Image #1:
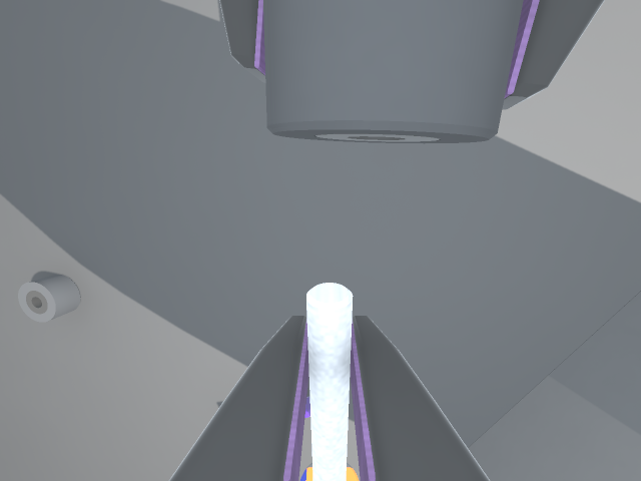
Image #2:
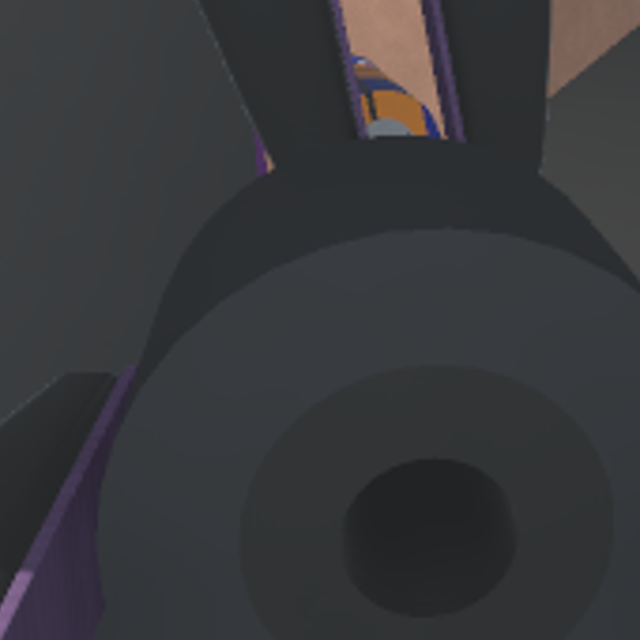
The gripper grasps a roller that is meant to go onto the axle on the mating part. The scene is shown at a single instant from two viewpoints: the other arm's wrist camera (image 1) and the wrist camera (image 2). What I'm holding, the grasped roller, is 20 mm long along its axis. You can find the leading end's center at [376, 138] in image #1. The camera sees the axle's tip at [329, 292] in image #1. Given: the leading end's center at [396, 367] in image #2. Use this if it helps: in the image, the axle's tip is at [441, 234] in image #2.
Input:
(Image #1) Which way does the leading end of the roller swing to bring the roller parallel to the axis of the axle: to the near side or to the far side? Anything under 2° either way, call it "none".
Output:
far side
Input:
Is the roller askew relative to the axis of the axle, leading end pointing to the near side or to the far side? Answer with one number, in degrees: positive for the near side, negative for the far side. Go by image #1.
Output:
6
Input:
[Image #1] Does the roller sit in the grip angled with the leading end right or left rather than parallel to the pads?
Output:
right
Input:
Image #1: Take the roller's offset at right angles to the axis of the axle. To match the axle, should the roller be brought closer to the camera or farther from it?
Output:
Closer
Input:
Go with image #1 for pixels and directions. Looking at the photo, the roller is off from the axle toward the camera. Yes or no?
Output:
No
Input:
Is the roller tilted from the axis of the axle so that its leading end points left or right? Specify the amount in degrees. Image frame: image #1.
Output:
left, 1°
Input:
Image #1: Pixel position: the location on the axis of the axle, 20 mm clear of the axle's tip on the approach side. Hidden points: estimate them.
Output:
[329, 179]
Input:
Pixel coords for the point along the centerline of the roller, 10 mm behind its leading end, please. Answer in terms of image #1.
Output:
[381, 62]
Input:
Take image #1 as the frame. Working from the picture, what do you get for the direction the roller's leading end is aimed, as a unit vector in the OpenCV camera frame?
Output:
[-0.03, 0.95, 0.31]
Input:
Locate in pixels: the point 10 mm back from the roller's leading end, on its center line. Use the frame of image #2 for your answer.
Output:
[410, 441]
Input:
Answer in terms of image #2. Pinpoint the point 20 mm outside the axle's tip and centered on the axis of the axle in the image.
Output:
[478, 292]
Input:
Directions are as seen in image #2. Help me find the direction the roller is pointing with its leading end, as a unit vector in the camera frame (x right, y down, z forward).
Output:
[-0.09, -0.24, 0.97]
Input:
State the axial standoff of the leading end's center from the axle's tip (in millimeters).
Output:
25.7 mm
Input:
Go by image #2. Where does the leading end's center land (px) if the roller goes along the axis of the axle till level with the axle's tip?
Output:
[369, 273]
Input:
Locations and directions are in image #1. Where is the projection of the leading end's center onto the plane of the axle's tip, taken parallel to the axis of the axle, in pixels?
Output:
[367, 286]
